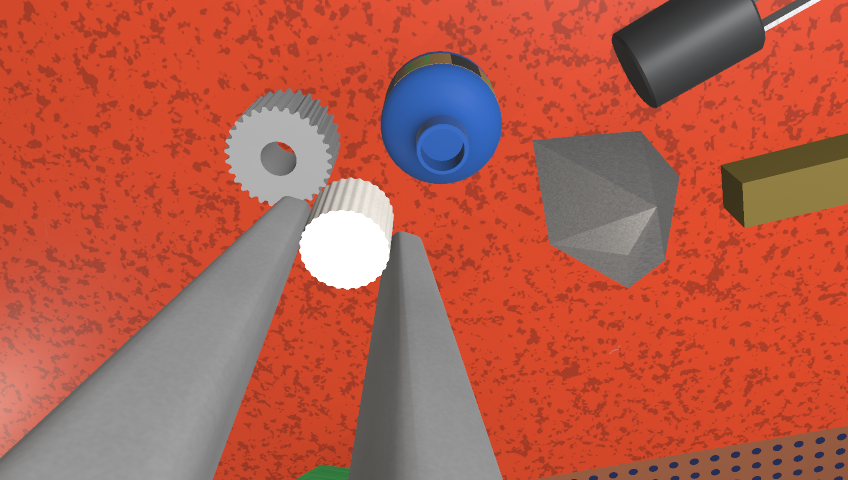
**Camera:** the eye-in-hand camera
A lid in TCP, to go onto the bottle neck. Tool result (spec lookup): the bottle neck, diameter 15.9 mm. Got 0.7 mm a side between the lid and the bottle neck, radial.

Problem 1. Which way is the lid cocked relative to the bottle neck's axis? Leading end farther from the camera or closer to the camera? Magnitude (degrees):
0.0°
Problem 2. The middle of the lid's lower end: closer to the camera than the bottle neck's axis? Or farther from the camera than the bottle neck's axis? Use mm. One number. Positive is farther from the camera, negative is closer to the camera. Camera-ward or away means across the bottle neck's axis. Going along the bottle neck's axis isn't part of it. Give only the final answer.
10
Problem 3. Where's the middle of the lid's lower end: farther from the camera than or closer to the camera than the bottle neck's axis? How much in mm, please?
farther, 10 mm
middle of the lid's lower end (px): (353, 215)
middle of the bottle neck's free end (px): (442, 150)
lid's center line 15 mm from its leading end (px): (346, 242)
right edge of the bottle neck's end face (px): (469, 153)
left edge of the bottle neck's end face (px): (415, 147)
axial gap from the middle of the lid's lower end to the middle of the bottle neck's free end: 28 mm
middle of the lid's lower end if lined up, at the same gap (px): (445, 187)
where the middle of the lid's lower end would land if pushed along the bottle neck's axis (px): (363, 175)
